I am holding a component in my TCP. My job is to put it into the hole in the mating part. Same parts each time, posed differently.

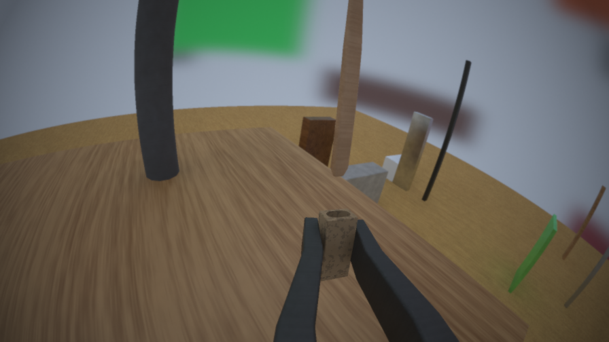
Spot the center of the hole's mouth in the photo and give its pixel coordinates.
(338, 213)
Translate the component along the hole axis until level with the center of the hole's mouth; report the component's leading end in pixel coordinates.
(334, 214)

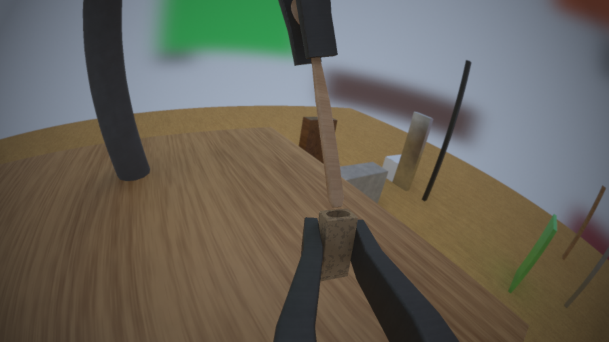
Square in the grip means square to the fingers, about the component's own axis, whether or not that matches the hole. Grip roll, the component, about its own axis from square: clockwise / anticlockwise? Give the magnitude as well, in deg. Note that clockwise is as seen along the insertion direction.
13° anticlockwise
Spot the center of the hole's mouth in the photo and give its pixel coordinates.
(338, 213)
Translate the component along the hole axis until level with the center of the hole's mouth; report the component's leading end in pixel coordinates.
(336, 211)

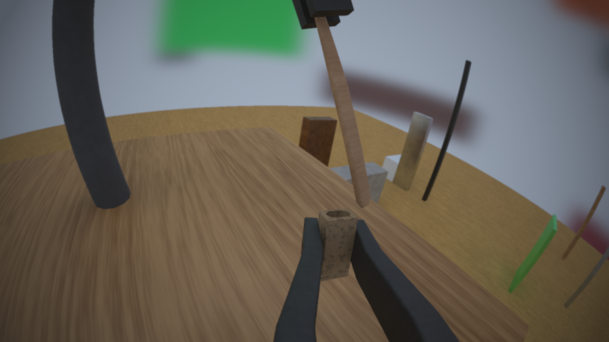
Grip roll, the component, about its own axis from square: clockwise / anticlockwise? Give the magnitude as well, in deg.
17° anticlockwise
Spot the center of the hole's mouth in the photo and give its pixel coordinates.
(338, 213)
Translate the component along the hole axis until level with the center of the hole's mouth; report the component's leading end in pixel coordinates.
(363, 214)

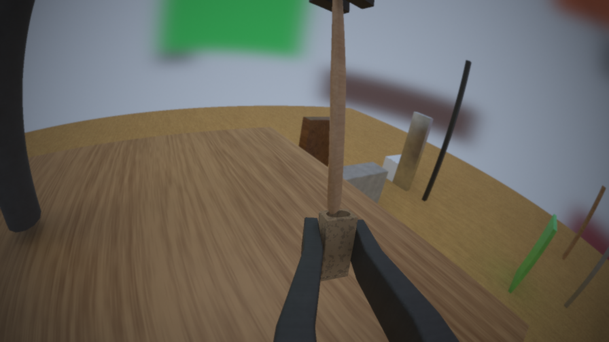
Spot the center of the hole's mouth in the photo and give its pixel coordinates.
(338, 213)
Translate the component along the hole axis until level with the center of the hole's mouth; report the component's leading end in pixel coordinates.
(332, 222)

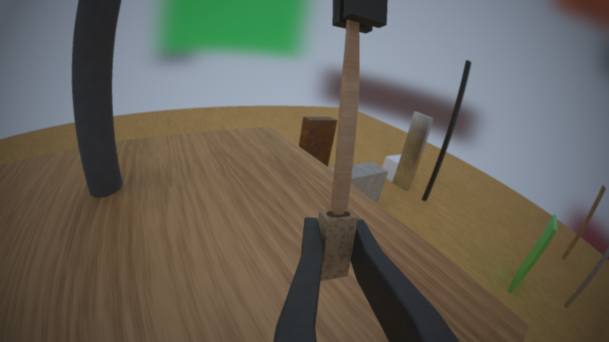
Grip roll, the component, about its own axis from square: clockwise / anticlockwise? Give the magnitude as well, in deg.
0°
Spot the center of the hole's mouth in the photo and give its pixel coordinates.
(338, 213)
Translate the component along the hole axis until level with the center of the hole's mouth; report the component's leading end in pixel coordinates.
(338, 213)

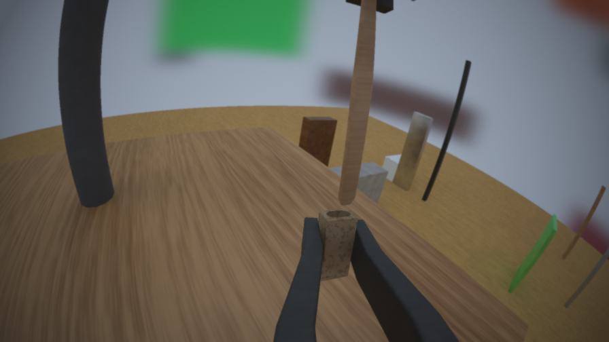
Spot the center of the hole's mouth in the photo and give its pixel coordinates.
(338, 213)
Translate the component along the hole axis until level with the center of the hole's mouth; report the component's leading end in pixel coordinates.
(344, 213)

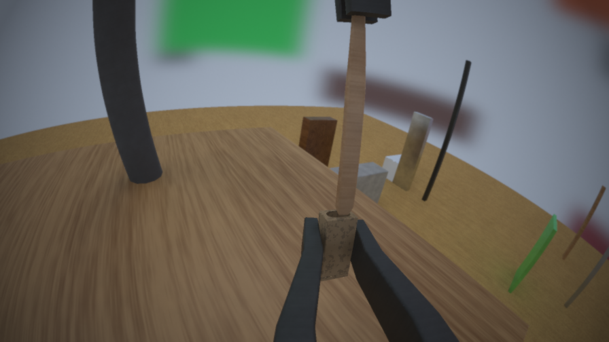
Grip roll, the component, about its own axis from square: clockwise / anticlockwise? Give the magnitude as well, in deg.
0°
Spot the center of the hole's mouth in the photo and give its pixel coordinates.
(338, 213)
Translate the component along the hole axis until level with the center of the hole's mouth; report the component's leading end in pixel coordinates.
(342, 218)
